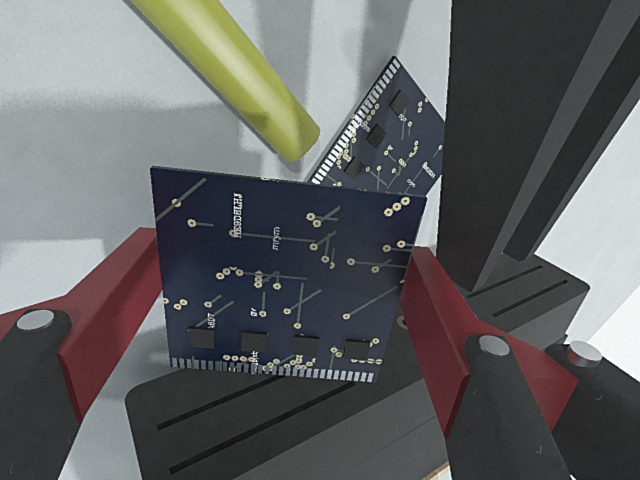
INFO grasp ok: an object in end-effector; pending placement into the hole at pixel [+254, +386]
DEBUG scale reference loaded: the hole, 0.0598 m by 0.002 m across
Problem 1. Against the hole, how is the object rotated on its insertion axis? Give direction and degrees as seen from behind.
Clockwise 32°

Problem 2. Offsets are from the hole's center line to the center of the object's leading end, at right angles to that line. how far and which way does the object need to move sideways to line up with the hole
6 mm left

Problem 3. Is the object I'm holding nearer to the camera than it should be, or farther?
It's nearer than it should be.

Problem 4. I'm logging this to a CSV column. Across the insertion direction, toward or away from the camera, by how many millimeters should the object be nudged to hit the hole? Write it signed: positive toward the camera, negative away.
-7

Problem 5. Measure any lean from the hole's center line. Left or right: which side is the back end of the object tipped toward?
Right

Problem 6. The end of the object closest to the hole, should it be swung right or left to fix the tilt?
It should be swung right.

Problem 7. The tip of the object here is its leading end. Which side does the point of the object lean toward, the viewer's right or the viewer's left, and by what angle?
The viewer's left, 2°
